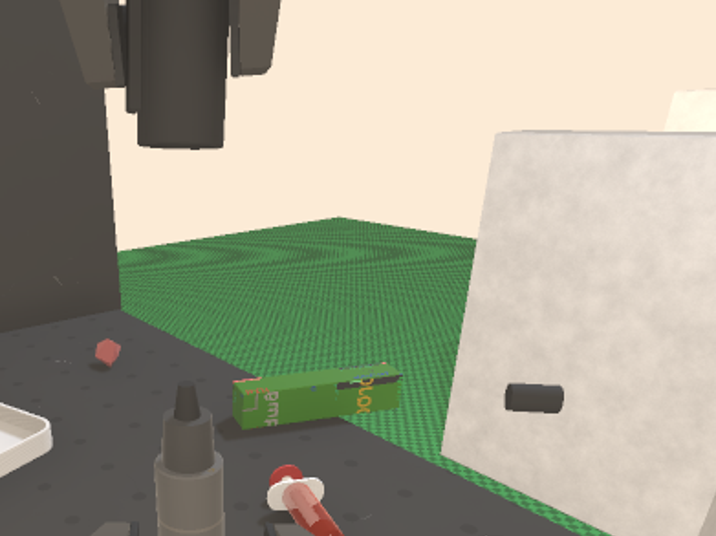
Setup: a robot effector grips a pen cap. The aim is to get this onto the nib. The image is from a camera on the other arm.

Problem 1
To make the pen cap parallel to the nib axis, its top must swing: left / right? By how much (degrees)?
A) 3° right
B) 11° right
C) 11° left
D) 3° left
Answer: D

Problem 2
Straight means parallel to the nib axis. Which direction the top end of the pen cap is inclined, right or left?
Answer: It is inclined to the right.

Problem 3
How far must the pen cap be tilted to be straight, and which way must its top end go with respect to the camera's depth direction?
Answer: 7 degrees, top end toward the camera

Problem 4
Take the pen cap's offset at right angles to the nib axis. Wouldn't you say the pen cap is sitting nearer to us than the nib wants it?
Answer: Yes

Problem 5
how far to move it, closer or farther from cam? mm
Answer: farther, 7.7 mm

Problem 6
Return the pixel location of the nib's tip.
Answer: (186, 383)

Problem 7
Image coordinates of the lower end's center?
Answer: (180, 146)

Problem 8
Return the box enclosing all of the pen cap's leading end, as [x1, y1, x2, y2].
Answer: [137, 143, 223, 149]

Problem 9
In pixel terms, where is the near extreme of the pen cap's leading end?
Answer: (180, 143)

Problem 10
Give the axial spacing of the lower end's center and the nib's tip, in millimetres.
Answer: 60.9 mm

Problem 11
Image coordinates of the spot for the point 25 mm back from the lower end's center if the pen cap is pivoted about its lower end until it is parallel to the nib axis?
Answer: (176, 14)

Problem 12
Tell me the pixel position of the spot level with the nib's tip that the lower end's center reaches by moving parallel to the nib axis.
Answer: (188, 394)
